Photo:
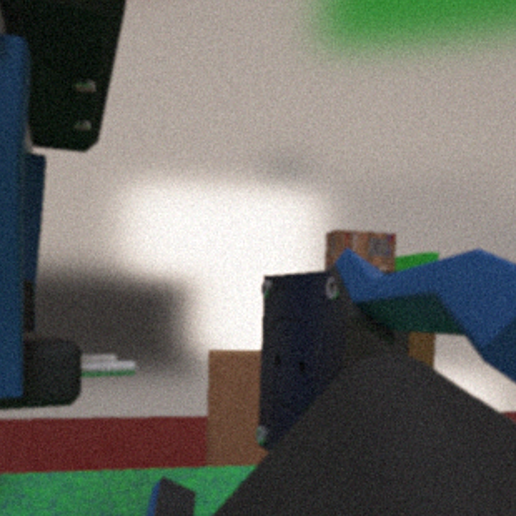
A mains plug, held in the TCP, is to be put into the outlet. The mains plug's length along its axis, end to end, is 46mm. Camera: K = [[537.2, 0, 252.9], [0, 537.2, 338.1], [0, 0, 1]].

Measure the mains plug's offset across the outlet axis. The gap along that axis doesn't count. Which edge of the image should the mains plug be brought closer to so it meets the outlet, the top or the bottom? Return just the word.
bottom
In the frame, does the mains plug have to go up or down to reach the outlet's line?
It has to go down in the frame.
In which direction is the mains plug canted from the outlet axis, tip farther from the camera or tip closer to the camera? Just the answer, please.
Farther
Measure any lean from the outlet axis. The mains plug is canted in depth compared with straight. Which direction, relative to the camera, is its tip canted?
Away from the camera
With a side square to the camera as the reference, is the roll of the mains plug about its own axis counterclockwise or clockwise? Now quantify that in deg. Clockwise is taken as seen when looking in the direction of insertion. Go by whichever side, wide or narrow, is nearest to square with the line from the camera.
7 degrees clockwise
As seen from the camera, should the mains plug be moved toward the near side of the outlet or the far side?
near
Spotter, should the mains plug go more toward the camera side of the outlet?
Yes
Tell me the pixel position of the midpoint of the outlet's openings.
(289, 363)
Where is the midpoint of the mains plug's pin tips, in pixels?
(124, 364)
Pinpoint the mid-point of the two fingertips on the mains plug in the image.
(5, 379)
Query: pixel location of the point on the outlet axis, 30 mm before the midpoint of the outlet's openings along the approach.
(207, 365)
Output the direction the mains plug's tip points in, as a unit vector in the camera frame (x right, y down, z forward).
[0.86, 0.00, 0.52]
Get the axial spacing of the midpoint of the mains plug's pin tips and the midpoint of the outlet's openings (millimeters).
56.1
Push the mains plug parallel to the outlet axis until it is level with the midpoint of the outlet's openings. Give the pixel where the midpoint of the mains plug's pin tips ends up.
(283, 361)
